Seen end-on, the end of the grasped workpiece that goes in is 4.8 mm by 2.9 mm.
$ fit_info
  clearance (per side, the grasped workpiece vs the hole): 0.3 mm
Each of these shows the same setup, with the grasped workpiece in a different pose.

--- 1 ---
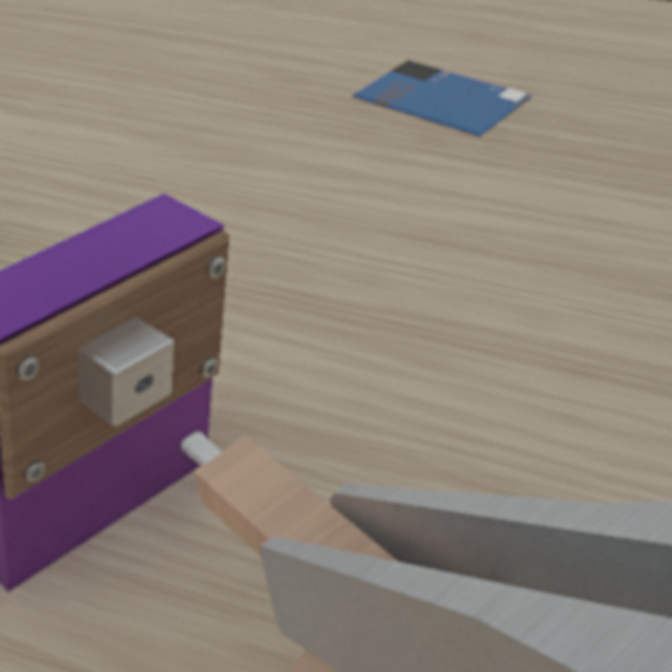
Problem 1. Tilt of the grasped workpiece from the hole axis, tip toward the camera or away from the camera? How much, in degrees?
away, 5 degrees
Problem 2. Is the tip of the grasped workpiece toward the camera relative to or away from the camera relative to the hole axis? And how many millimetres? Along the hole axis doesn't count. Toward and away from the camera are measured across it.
away, 2.2 mm
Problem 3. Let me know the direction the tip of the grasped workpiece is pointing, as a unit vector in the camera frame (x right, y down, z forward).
[-0.56, -0.53, 0.63]

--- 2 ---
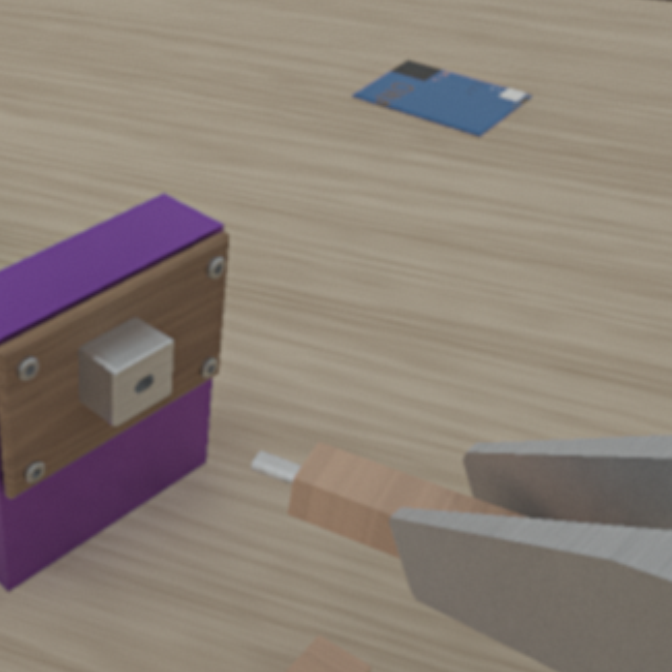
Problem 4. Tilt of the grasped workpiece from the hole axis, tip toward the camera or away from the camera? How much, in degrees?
toward, 11 degrees
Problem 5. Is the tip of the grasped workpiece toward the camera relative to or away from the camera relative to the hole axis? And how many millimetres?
away, 9.9 mm
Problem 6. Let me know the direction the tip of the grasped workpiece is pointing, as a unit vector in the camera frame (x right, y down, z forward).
[-0.85, -0.33, 0.40]

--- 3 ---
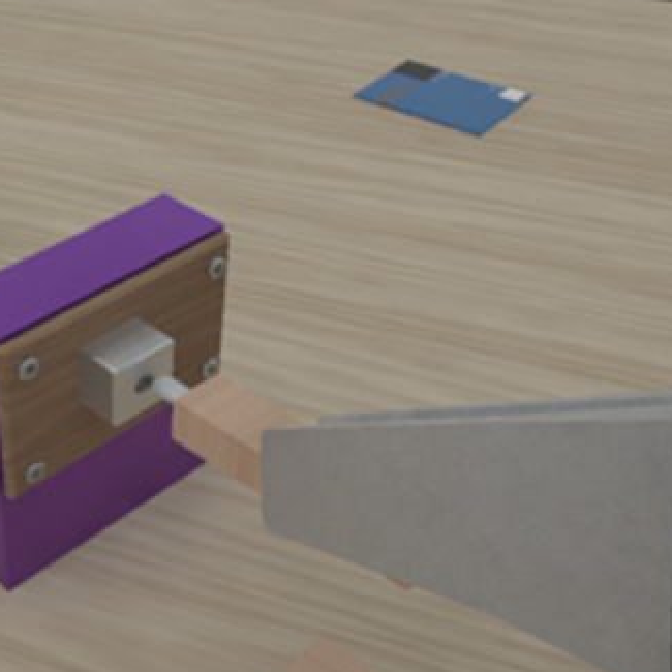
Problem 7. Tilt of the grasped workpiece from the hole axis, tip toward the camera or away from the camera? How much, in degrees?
away, 2 degrees
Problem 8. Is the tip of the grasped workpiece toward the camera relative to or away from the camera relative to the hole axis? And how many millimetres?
away, 0.9 mm
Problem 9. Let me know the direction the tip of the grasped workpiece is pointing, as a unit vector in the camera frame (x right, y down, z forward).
[-0.66, -0.45, 0.60]
